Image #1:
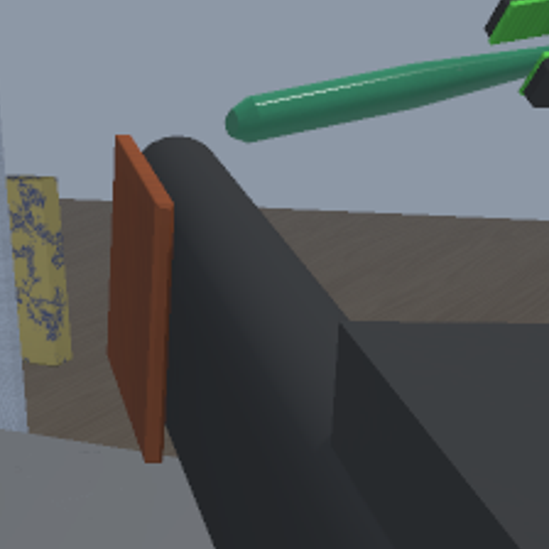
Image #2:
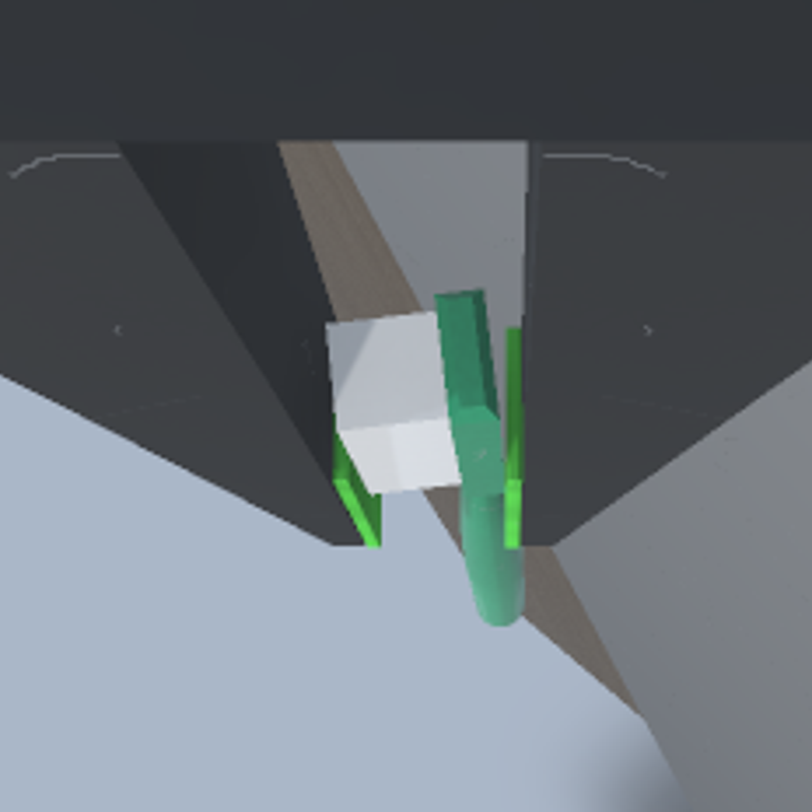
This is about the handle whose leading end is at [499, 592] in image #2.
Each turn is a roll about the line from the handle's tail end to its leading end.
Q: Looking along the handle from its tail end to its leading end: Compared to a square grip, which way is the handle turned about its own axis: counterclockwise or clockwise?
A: counterclockwise
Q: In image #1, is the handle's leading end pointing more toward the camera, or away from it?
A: toward
